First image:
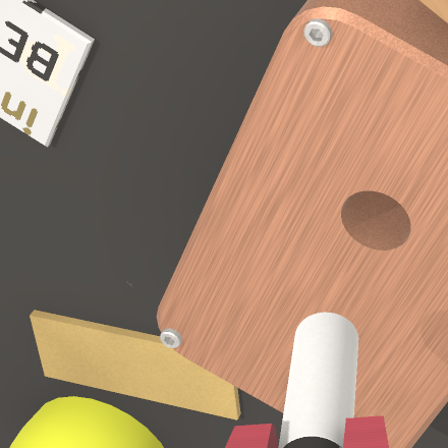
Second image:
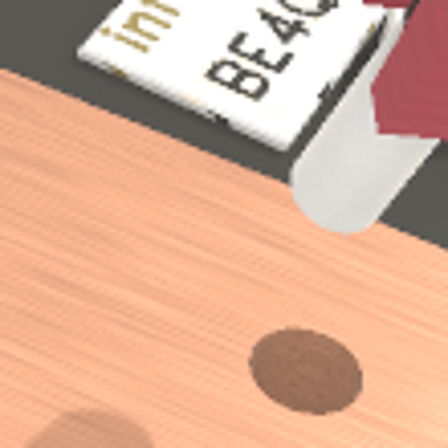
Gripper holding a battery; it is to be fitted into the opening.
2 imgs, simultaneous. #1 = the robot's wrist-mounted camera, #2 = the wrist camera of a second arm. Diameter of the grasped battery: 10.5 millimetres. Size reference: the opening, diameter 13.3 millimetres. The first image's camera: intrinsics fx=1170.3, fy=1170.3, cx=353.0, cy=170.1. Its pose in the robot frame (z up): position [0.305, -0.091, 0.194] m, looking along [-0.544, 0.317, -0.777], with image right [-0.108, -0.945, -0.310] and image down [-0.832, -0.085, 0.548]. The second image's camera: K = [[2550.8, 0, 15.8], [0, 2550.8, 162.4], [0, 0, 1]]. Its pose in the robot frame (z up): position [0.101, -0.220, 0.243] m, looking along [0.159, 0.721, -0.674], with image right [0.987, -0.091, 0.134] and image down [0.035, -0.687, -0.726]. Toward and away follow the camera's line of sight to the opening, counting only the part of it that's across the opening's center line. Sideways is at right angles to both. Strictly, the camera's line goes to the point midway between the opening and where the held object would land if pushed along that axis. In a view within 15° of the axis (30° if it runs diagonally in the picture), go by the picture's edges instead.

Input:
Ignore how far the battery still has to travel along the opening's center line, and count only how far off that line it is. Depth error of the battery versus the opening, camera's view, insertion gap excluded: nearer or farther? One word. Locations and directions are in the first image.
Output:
farther
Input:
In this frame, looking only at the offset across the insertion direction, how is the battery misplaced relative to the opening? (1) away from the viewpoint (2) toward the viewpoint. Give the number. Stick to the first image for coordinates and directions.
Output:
1
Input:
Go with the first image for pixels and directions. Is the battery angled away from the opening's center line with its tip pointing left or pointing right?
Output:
left
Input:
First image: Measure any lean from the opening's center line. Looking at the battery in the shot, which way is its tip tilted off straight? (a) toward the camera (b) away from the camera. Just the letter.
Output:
b
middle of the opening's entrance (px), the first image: (375, 221)
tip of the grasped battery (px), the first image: (326, 337)
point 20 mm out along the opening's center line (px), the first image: (340, 290)
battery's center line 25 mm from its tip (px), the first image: (316, 437)
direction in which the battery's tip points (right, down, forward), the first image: [0.04, -0.45, 0.89]
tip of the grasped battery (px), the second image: (334, 191)
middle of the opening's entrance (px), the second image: (306, 370)
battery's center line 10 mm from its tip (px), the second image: (370, 145)
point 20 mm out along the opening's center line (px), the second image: (344, 248)
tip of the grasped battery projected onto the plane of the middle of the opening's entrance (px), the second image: (280, 371)
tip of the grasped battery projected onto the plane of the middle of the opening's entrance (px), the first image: (378, 234)
